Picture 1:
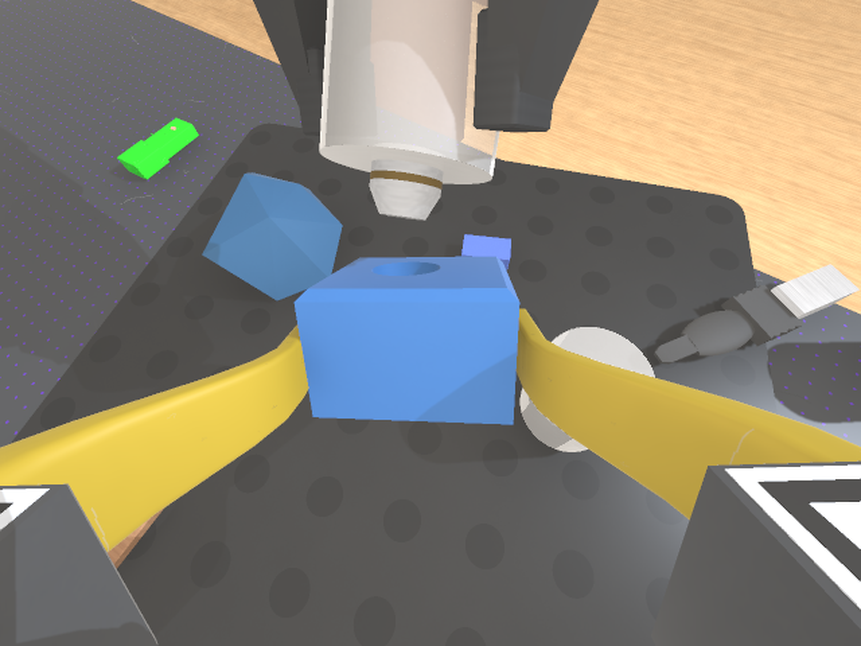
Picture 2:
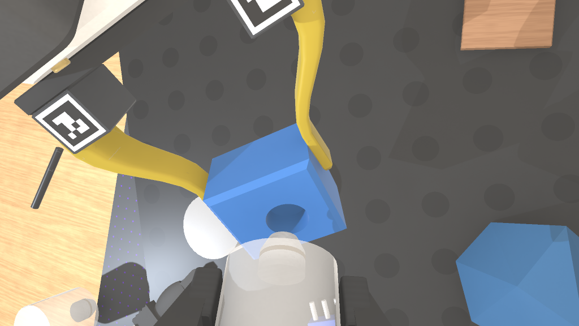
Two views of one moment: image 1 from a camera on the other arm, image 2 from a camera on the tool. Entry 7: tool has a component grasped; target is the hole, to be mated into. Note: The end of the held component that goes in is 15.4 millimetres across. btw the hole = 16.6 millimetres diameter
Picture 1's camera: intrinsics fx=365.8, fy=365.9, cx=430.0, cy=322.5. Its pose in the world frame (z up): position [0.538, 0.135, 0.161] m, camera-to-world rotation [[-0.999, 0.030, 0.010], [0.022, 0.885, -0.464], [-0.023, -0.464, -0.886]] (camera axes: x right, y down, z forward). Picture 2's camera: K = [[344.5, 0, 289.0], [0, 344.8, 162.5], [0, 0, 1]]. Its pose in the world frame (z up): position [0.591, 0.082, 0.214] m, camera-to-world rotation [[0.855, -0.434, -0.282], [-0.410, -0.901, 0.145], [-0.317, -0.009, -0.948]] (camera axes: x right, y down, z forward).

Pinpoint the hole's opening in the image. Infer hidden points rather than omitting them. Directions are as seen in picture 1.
(406, 268)
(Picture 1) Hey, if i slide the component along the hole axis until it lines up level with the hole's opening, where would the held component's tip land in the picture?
(405, 271)
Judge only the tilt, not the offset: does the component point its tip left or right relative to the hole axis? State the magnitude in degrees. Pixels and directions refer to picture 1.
Left, 10°
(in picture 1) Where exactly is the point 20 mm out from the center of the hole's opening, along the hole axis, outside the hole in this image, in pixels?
(401, 178)
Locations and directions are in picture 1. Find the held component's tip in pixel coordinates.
(402, 217)
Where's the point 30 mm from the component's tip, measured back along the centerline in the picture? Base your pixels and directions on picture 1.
(419, 62)
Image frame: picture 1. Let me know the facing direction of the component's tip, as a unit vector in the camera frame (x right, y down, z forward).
[-0.13, 0.96, 0.24]
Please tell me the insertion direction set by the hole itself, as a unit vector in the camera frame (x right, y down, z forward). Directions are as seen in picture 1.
[0.03, 0.94, 0.34]
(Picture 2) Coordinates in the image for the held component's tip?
(283, 239)
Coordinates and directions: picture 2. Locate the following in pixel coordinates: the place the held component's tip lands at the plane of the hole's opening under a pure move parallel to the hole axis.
(282, 214)
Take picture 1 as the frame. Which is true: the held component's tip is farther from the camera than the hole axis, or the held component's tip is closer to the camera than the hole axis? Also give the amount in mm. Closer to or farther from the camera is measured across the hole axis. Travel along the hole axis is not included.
Closer, 3.5 mm
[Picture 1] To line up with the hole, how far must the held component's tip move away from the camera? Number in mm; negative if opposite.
3.5
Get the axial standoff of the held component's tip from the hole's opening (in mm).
12.0 mm
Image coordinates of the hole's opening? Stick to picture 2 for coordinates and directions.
(287, 219)
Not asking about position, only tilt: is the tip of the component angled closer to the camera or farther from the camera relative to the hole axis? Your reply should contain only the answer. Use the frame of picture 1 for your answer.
Closer
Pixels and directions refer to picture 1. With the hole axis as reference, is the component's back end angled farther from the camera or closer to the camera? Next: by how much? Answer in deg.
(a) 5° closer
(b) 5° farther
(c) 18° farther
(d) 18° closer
b
